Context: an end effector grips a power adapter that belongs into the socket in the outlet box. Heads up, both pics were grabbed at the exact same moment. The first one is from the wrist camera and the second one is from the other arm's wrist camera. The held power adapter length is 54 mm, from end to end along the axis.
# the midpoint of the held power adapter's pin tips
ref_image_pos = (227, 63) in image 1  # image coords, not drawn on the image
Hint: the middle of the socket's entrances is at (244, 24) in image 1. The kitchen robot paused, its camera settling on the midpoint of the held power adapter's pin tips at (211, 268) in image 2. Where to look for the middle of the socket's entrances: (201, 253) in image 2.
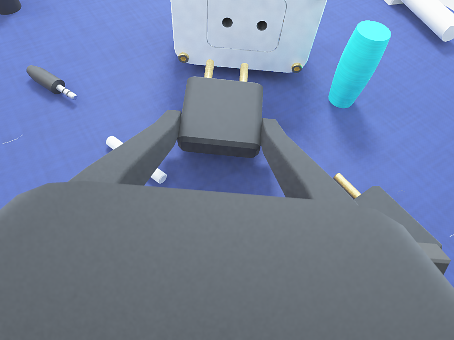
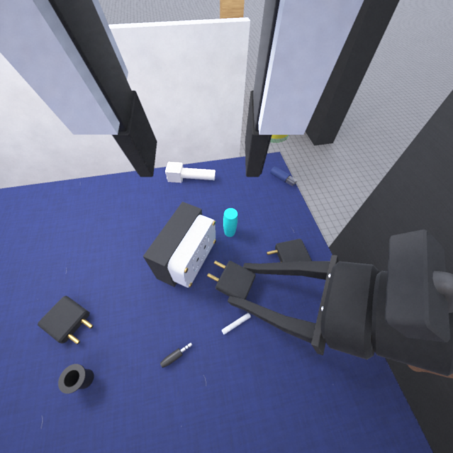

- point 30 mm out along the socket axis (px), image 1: (243, 59)
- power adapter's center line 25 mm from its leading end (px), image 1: (223, 100)
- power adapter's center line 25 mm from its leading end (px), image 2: (228, 277)
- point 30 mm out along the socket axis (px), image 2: (223, 262)
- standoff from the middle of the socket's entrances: 16.9 mm
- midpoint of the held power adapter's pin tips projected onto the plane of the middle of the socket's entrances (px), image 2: (199, 263)
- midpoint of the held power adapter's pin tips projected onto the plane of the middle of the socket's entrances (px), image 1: (229, 44)

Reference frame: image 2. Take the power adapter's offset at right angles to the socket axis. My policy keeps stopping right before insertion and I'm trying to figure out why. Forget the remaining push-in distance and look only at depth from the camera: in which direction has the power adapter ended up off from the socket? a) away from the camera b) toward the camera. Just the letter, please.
a

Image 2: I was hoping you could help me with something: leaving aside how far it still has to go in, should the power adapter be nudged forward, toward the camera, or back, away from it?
forward

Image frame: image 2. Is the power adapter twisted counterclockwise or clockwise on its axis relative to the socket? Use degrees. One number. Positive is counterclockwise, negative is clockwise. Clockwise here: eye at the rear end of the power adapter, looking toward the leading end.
0

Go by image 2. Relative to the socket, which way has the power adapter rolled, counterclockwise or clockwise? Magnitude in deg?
0°

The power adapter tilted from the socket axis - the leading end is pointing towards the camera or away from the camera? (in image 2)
towards

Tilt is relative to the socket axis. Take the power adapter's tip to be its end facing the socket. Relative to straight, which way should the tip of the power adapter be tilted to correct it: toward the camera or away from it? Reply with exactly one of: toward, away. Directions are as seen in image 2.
away

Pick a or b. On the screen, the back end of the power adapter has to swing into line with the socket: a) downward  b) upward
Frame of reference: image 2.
b
